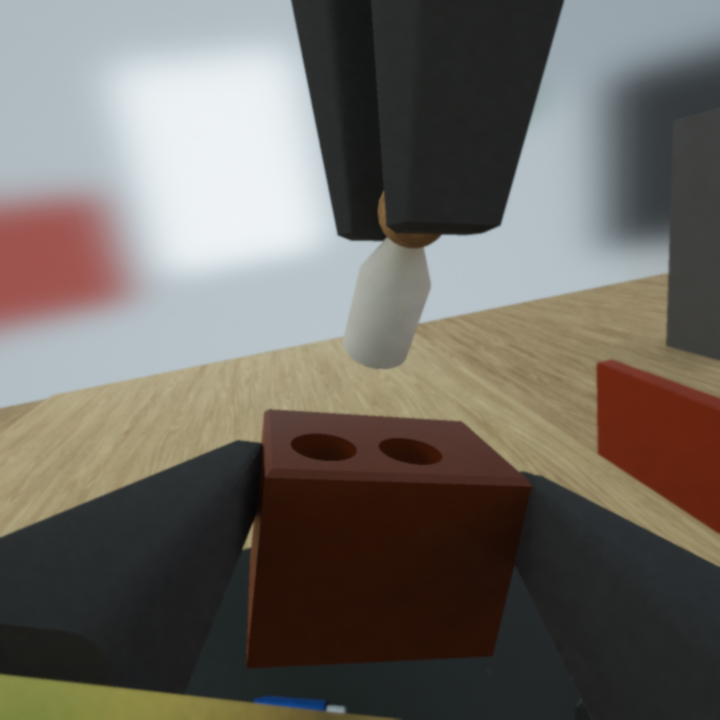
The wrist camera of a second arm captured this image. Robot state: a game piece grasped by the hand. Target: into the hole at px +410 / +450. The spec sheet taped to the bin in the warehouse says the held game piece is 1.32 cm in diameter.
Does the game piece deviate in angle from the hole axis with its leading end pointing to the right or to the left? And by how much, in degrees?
Left, 8 degrees
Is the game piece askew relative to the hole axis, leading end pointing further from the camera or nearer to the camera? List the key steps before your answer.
If it were straight, the game piece would be seen about 79° from end-on
It's seen about 54° from end-on
Its back end leans 79 - 54 = 25° nearer to the camera, so its leading end points further from the camera
Answer: Further
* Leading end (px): (374, 349)
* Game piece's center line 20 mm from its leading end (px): (400, 260)
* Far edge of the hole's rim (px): (410, 439)
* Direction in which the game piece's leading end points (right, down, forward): [-0.19, 0.75, 0.63]
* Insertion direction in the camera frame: [-0.13, 0.97, 0.23]
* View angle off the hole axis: 68 degrees
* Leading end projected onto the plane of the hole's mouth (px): (360, 443)
